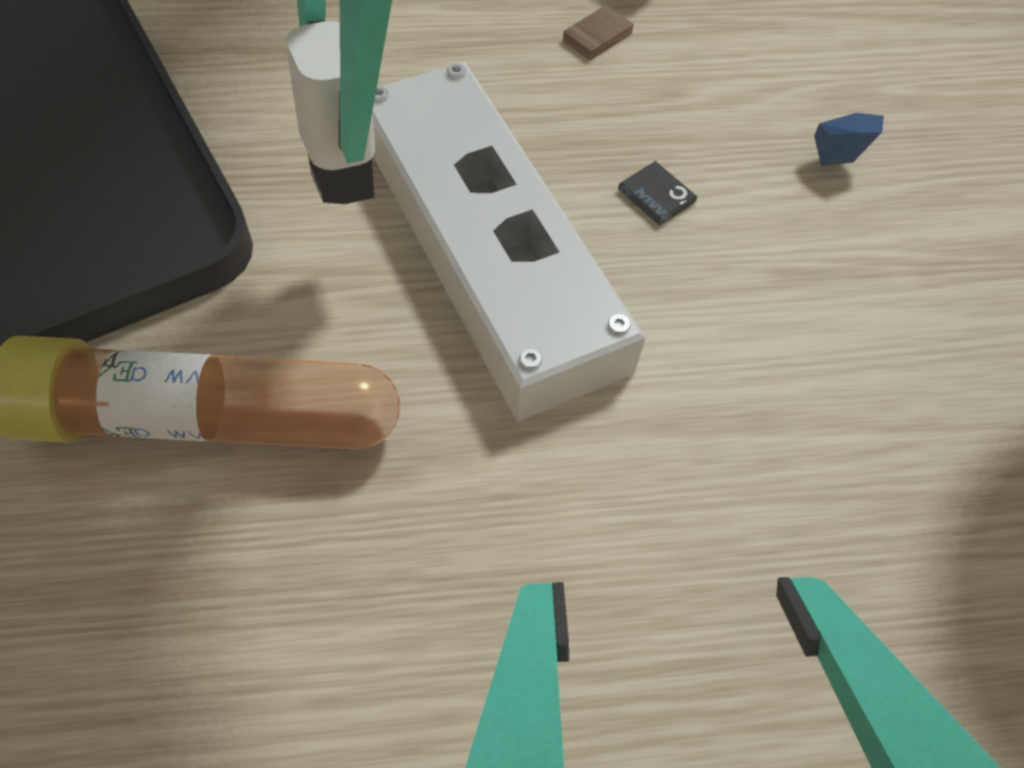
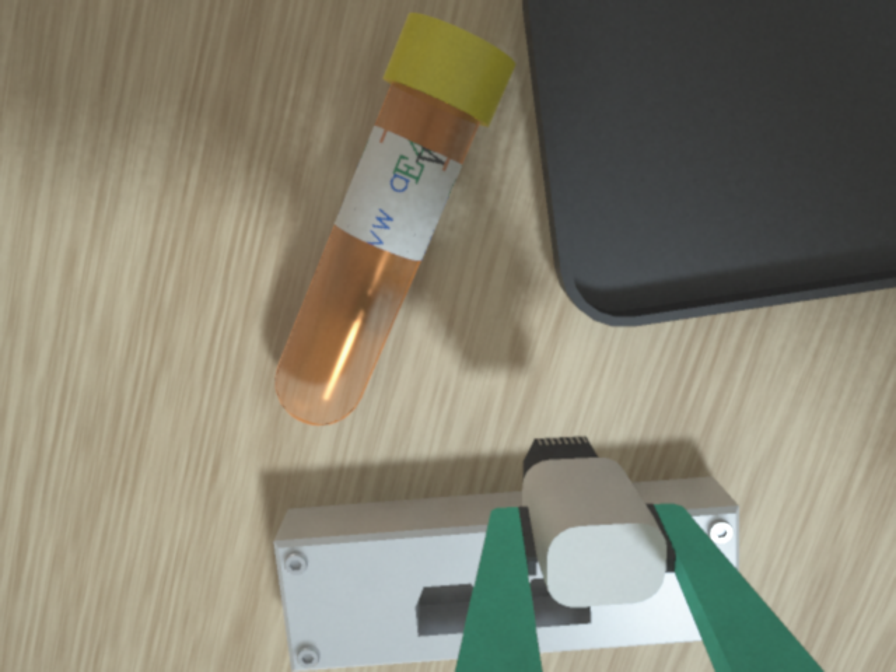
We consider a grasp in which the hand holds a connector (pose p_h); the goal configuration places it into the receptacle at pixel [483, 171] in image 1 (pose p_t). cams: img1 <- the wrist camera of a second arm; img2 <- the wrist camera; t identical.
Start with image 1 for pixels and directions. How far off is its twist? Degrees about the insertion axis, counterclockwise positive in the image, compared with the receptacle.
-2.9

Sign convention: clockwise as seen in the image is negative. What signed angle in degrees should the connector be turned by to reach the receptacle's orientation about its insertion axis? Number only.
2.9

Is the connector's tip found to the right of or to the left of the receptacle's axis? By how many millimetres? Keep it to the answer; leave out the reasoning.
40.4 mm left

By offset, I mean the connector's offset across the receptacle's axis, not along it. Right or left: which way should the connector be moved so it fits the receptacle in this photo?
right

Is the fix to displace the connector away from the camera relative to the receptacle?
Yes

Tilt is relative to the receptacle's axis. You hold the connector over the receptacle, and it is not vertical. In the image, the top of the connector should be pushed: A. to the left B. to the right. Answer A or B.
A

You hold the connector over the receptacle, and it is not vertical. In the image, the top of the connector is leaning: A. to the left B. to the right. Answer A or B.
B

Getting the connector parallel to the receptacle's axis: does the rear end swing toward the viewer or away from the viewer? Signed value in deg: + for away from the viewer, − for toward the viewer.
-3.9

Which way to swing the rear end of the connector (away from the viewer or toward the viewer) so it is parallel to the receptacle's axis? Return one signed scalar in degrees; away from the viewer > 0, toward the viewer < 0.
-3.9

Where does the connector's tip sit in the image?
(341, 183)

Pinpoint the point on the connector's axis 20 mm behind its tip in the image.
(334, 124)

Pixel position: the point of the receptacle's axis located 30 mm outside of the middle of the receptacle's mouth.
(484, 91)

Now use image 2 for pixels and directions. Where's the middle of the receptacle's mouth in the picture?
(556, 601)

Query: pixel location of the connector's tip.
(559, 463)

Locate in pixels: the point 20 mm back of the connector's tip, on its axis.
(579, 506)

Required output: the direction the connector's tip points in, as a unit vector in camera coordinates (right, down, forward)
[-0.06, -0.27, 0.96]

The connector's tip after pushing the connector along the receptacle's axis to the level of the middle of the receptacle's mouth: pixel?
(551, 444)

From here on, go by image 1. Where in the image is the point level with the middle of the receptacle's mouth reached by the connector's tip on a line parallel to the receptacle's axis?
(346, 214)
